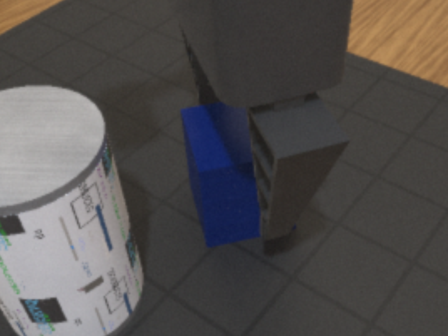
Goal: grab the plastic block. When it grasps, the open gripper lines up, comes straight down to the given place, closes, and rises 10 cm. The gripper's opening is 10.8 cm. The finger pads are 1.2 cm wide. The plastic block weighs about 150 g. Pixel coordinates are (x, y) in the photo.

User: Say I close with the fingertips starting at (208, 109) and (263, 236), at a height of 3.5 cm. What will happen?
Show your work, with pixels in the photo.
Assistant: Way in: clear.
The fingers overlap it by 2.6 cm from their tips.
Width at the pads: 5.2 cm
Once gripped, the pads press on it head-on.
Weight: about 150 g
Center of mass: (239, 170), 0.4 cm horizontally from the middle of where it's gripped
The pads can hold that.
Answer: It's held firmly, and lifts cleanly.
